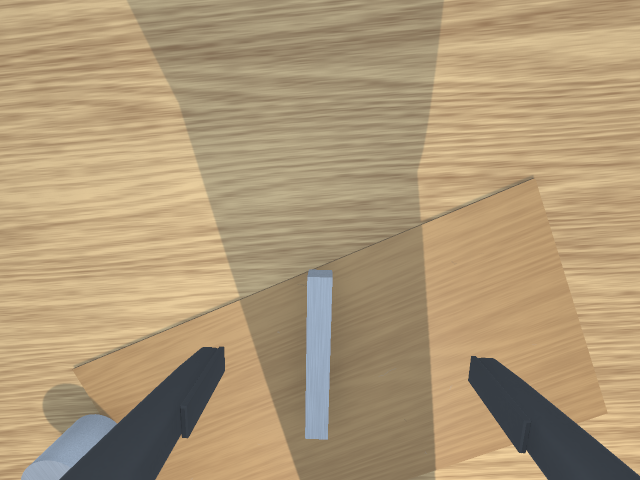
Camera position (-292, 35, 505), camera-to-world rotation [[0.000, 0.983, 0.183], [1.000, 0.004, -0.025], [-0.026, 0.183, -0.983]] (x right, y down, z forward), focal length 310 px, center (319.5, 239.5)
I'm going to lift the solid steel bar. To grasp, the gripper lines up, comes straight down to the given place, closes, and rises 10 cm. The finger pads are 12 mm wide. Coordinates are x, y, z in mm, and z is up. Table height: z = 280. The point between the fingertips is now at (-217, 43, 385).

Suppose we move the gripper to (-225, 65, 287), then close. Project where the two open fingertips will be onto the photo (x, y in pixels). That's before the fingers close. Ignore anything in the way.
(298, 272) and (440, 277)

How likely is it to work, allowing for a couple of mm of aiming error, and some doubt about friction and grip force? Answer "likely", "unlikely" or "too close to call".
too close to call

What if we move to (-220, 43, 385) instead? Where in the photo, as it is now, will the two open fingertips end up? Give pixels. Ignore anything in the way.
(224, 351) and (469, 361)

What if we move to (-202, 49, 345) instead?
(259, 342) and (444, 349)

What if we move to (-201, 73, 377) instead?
(296, 380) and (524, 390)
